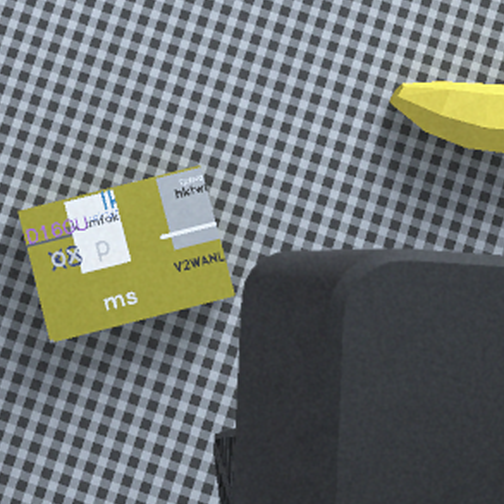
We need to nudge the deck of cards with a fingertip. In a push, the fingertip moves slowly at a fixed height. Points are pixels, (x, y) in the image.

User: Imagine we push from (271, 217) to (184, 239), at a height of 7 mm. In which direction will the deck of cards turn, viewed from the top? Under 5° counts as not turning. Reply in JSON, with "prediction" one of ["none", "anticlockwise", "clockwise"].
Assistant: {"prediction": "none"}
